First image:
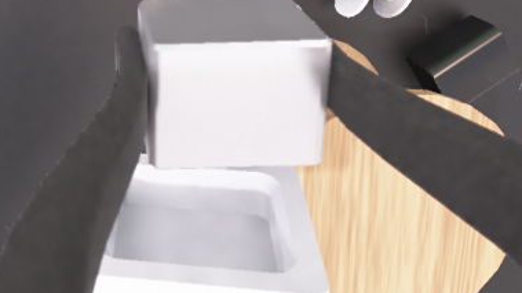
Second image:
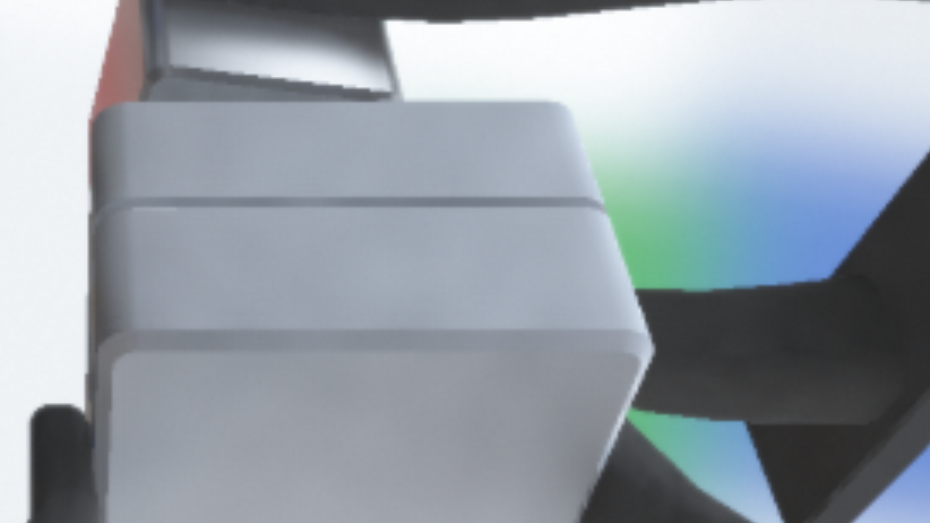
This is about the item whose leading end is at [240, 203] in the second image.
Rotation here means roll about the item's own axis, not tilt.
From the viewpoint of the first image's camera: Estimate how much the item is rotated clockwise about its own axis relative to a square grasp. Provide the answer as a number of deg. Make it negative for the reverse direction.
0
